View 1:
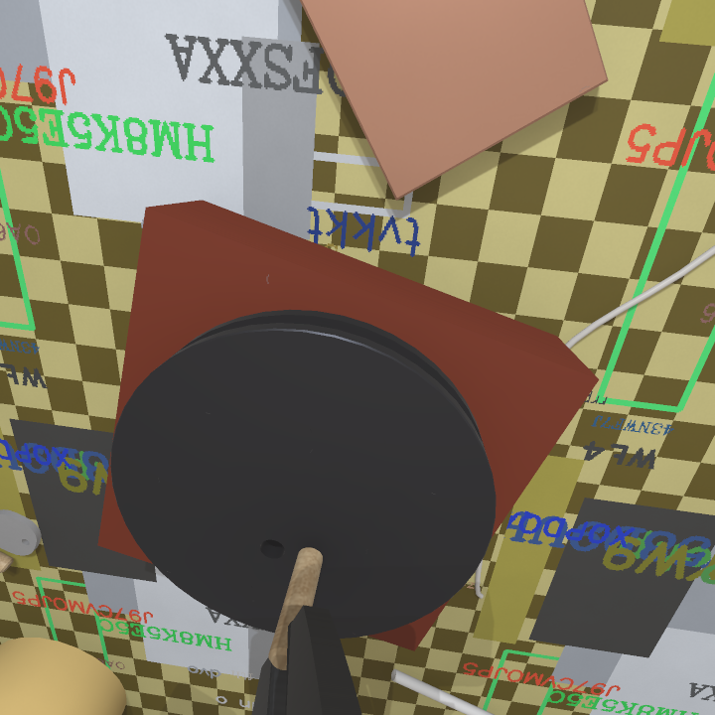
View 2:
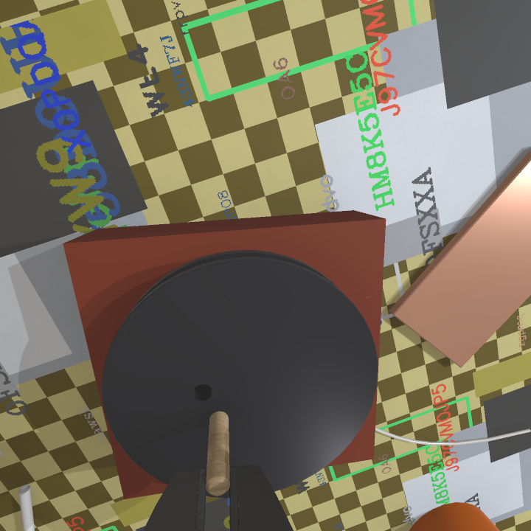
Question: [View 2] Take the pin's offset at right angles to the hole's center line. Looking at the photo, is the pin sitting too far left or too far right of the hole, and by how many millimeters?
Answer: Too far right, 7.0 mm
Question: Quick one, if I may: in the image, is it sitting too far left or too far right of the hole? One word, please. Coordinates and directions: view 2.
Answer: right
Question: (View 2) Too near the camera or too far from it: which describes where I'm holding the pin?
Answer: Too far from it.
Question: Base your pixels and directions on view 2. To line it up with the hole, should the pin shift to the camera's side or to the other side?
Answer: the camera's side
